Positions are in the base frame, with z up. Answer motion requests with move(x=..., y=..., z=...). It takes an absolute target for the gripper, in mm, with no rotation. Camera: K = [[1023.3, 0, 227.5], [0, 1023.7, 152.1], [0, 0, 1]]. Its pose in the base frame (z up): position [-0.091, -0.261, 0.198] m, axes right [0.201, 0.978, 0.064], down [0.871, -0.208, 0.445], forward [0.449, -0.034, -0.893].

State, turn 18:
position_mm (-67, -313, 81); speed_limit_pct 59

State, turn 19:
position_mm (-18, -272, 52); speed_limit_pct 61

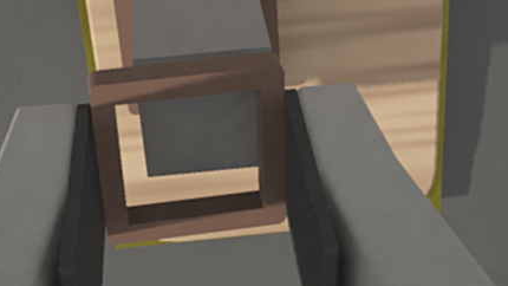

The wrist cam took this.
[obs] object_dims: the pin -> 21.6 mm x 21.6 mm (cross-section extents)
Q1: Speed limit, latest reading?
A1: 61%

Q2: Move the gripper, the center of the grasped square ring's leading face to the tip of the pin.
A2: move(x=-21, y=-268, z=50)

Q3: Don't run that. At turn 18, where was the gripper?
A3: (-67, -313, 81)
